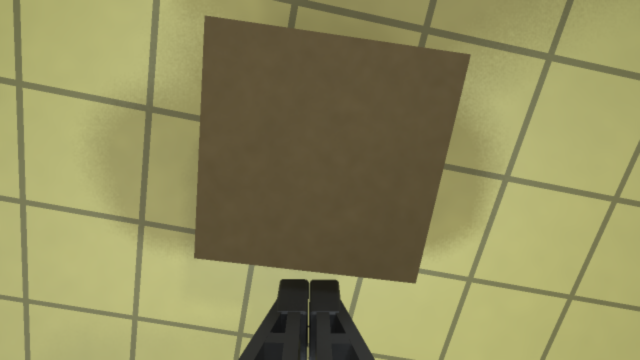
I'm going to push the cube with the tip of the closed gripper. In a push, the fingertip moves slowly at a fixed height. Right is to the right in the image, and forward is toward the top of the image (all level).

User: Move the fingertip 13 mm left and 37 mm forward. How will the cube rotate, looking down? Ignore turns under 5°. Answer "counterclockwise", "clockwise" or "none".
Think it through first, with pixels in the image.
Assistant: The push goes from [309, 301] to [257, 175].
In the image, it goes mostly up.
The center of mass is at [320, 139].
The push's line passes left of the center of mass.
Pushing up, left of the center of mass, turns it clockwise.
Answer: clockwise

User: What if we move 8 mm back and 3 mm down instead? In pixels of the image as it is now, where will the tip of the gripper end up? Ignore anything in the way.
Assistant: [309, 318]
